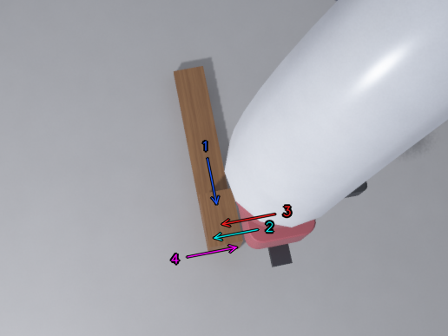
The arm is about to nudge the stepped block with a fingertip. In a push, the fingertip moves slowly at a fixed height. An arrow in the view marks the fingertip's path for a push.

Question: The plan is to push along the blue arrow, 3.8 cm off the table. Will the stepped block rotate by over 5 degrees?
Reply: No.
